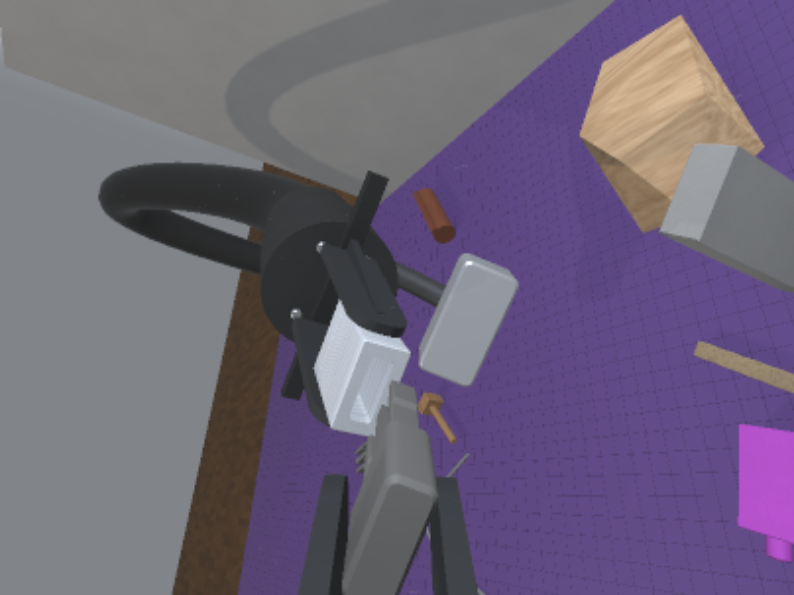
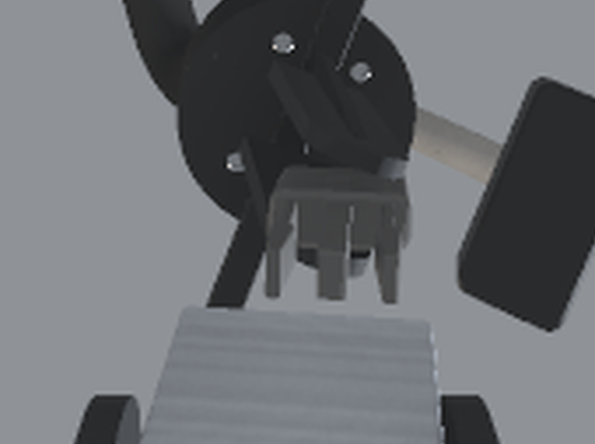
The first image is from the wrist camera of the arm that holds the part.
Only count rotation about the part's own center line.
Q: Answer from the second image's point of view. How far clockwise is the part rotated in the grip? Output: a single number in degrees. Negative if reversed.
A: -20
